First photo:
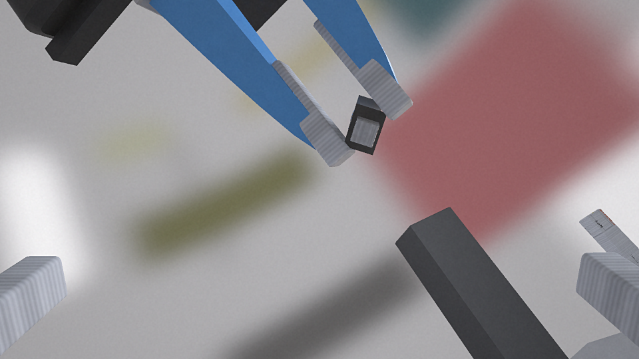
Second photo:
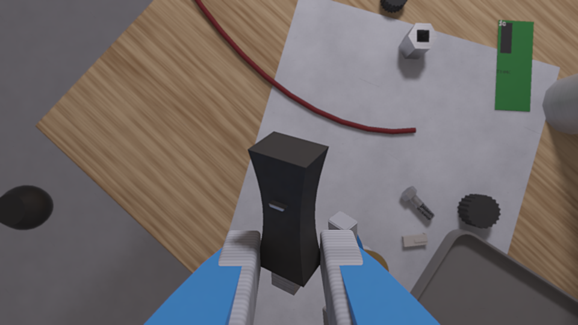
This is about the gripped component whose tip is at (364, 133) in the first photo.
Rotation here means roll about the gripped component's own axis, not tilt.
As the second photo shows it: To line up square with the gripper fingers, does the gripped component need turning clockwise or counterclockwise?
counterclockwise

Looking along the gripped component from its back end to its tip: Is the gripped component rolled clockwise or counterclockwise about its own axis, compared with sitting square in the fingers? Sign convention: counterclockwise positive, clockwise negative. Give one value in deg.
-32

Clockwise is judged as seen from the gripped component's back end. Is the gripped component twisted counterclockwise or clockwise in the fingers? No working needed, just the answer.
clockwise

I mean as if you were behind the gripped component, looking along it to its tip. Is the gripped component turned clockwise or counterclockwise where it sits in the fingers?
clockwise
